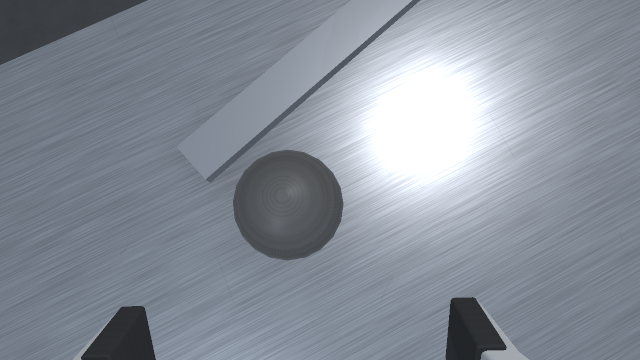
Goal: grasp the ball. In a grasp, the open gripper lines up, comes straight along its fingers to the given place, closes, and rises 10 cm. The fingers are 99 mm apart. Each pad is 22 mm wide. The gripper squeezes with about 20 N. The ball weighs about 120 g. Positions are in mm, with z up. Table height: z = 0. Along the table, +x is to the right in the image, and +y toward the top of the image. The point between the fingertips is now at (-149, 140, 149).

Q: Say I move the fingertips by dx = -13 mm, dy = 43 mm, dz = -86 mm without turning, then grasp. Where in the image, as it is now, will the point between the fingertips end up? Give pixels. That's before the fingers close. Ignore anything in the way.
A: (289, 225)

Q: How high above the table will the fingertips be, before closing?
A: 63 mm

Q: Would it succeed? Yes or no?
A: No
